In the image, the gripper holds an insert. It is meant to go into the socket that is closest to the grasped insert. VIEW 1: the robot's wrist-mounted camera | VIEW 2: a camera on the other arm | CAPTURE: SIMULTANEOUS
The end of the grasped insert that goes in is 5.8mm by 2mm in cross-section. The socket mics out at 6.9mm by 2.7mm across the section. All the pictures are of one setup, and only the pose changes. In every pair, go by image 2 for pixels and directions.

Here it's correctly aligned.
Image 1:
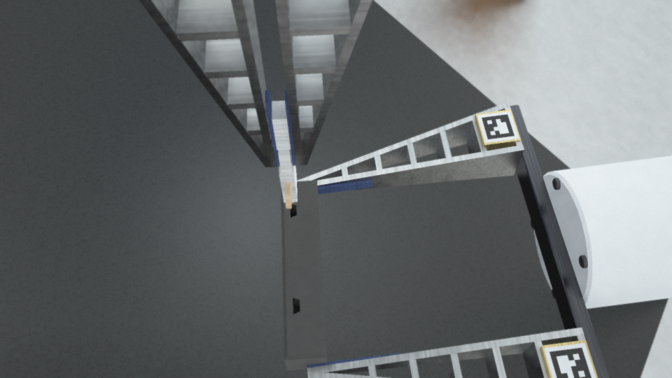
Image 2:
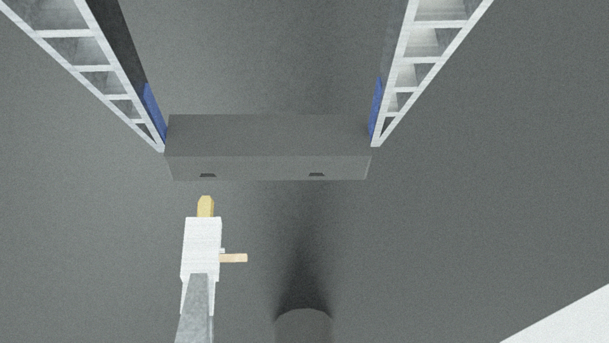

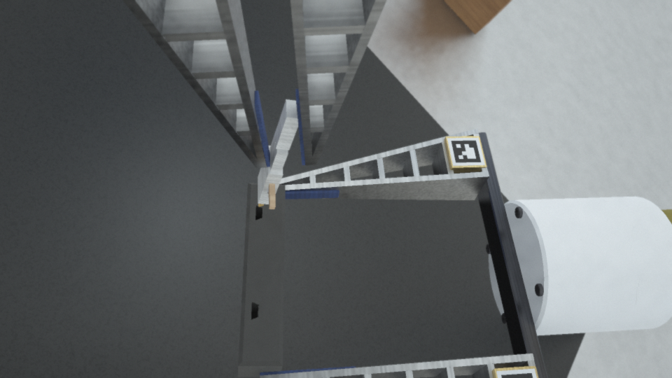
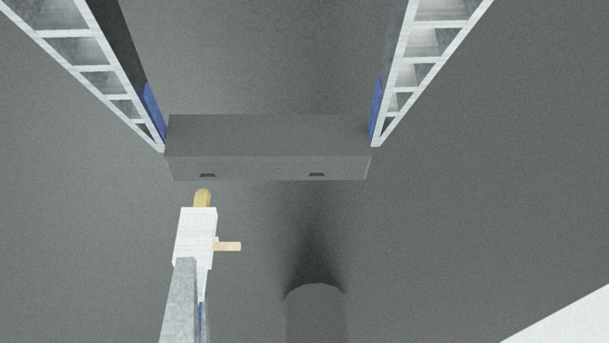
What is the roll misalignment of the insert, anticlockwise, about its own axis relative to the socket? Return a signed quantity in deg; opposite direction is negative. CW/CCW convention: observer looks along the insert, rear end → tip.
+1.9
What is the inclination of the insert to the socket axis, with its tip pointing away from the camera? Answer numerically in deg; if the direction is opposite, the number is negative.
+6.9
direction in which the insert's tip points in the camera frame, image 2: [-0.01, -0.77, 0.64]

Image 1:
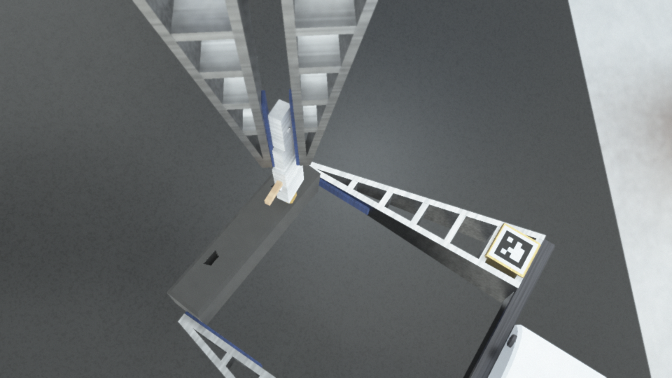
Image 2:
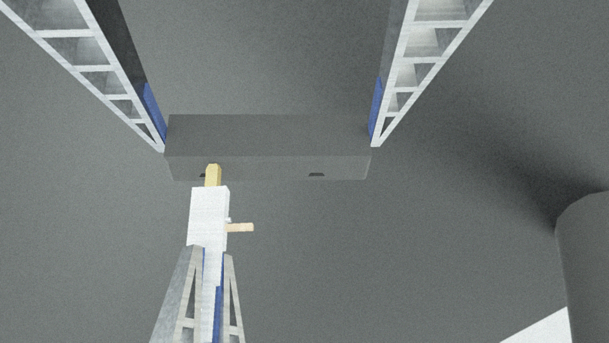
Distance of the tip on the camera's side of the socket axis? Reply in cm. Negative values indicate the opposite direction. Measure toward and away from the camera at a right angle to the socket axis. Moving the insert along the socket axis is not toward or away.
+0.99
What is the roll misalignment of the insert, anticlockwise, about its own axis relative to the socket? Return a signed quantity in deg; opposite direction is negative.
+9.3
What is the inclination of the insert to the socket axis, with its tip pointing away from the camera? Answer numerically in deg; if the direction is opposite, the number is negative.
-7.2
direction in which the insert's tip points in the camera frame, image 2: [0.00, -0.90, 0.43]

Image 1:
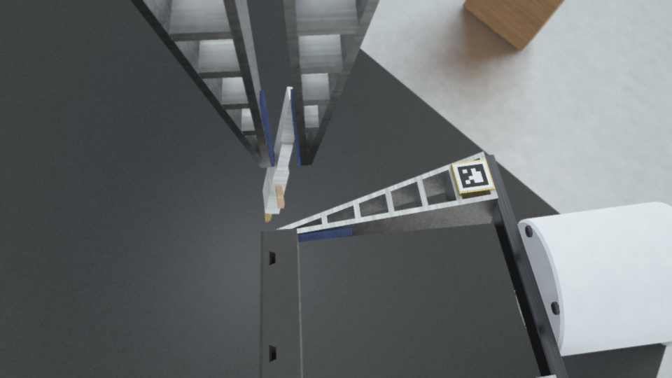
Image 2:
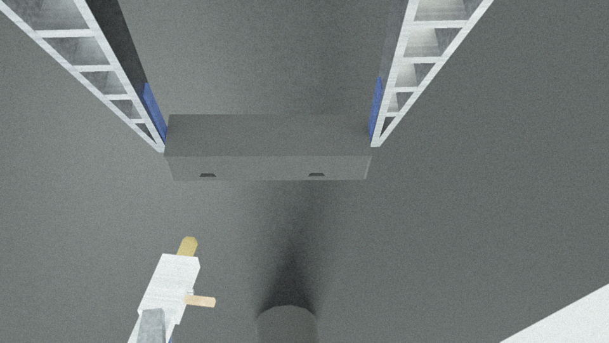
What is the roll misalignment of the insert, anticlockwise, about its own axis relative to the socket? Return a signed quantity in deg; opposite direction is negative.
+5.0
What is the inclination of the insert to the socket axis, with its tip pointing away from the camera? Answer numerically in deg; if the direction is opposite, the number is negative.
+12.6
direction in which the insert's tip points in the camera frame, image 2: [0.15, -0.67, 0.73]

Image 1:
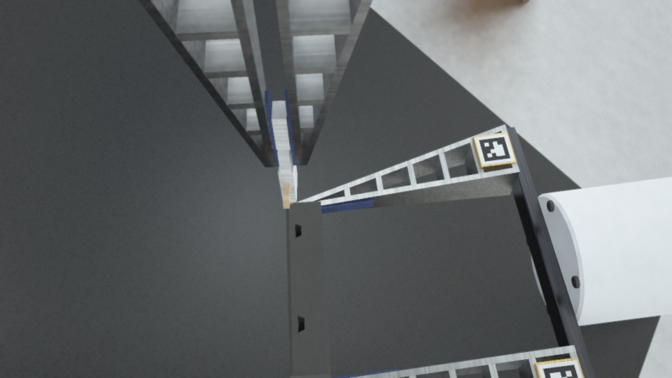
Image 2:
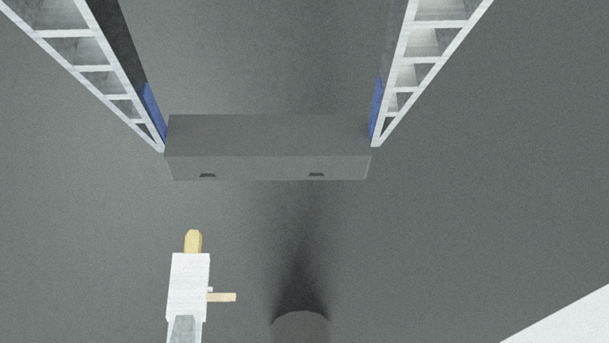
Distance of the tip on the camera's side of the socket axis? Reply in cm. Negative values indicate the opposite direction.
-0.17
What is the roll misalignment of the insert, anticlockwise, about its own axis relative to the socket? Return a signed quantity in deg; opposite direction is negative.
-3.1
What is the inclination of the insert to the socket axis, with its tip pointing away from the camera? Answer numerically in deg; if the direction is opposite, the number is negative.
+0.1
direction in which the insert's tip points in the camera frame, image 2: [-0.04, -0.84, 0.54]

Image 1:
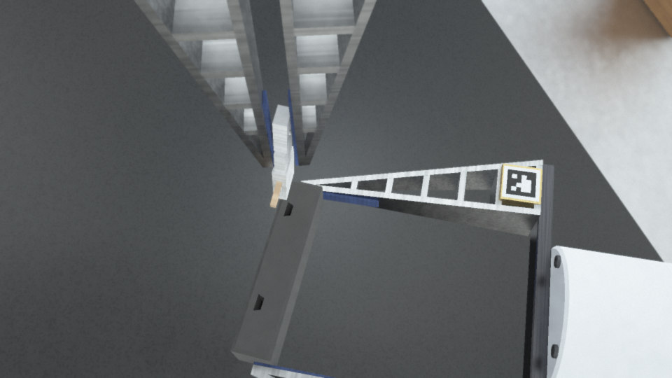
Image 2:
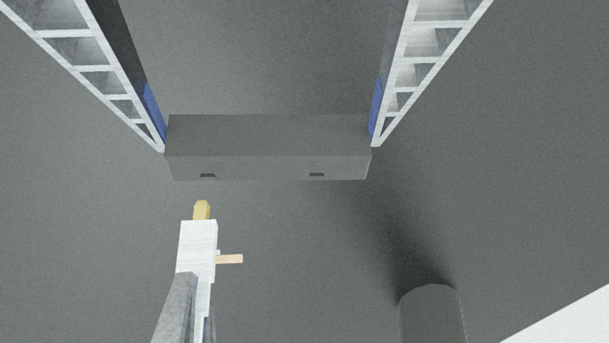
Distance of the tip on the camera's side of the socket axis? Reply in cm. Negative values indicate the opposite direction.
-0.19
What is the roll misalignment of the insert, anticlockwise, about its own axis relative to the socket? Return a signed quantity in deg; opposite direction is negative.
+2.7
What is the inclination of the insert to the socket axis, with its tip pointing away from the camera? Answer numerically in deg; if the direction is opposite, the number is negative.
+5.0
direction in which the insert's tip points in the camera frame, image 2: [-0.05, -0.79, 0.61]
